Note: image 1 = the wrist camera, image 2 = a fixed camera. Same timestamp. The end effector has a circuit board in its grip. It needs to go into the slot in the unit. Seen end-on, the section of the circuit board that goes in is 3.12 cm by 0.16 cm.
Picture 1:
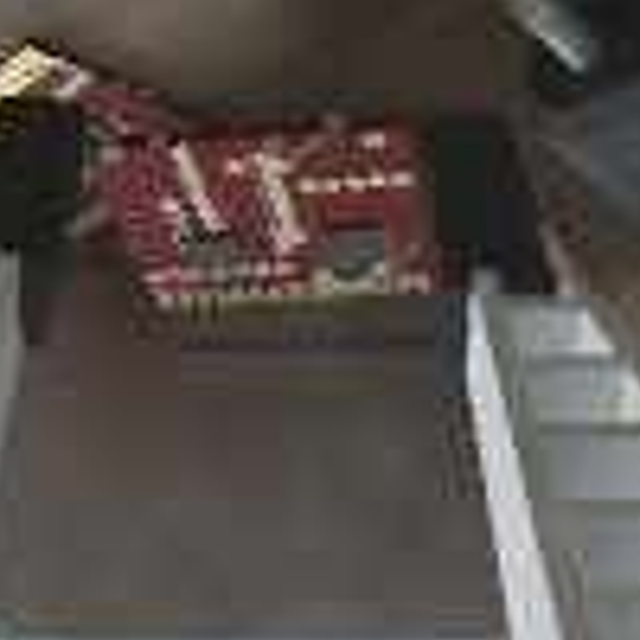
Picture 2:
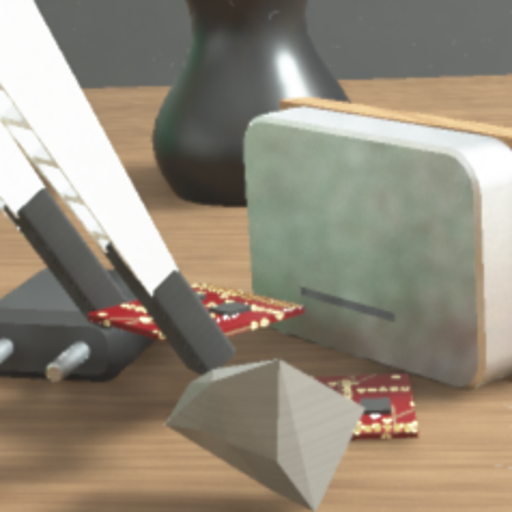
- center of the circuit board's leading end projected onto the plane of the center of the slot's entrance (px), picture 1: (314, 398)
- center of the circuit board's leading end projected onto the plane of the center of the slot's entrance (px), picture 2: (341, 271)
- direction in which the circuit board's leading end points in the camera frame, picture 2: [0.73, -0.14, 0.67]
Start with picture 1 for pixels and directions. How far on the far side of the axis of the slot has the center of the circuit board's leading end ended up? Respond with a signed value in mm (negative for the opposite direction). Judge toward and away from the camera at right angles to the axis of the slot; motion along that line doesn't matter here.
-7.7
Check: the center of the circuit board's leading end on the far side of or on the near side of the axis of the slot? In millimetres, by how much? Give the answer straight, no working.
near side, 7.7 mm
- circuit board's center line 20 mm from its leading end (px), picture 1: (267, 208)
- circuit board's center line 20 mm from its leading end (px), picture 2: (187, 315)
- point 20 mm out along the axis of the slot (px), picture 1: (295, 265)
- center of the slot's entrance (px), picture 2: (346, 303)
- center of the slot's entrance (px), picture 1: (306, 344)
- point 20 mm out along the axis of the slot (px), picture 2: (280, 324)
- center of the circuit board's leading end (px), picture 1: (300, 294)
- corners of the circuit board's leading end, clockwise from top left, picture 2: (203, 282), (305, 305), (305, 313), (203, 289)
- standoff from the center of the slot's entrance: 26.6 mm
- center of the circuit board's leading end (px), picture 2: (252, 297)
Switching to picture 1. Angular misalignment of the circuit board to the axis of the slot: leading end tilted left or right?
right
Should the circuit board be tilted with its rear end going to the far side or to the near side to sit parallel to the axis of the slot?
far side
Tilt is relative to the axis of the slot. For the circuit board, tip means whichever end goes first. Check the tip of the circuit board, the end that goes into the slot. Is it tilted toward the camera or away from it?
Away from it
